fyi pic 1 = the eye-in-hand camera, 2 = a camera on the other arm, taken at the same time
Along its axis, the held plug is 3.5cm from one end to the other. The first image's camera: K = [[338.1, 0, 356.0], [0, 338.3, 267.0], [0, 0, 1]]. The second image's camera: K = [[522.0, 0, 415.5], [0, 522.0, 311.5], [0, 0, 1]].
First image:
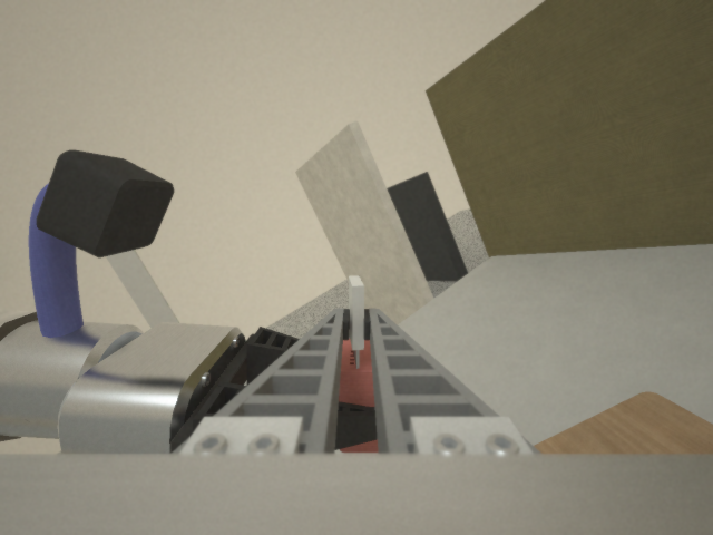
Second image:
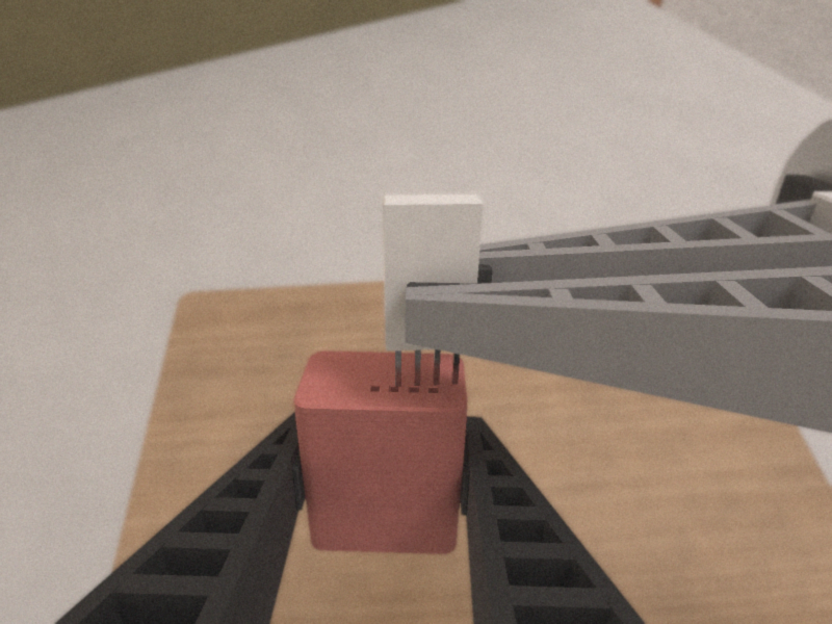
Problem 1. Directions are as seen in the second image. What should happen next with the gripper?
Twist the held plug 6.5 degrees clockwise, as seen from its tail end. Shift the held plug 4.1 mm left and 1.5 mm toward the camera. Then slide it straight in.
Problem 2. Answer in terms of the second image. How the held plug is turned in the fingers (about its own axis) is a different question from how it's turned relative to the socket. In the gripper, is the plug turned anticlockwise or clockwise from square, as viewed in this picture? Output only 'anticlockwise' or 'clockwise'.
anticlockwise
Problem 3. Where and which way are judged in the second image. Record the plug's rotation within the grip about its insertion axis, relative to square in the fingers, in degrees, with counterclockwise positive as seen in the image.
+6.5°
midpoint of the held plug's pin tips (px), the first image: [356, 361]
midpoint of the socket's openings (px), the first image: [352, 357]
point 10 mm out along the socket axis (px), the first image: [352, 335]
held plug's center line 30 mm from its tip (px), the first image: [356, 292]
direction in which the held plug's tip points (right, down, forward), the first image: [0.00, 0.98, 0.21]
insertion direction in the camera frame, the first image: [0.00, 0.98, 0.21]
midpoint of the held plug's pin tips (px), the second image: [426, 383]
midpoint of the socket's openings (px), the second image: [403, 388]
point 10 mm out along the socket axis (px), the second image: [404, 341]
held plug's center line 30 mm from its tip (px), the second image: [431, 227]
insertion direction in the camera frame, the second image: [-0.02, 0.88, 0.47]
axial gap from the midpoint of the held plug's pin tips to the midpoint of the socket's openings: 0.1 mm
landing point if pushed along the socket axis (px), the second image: [426, 384]
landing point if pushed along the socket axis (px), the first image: [356, 361]
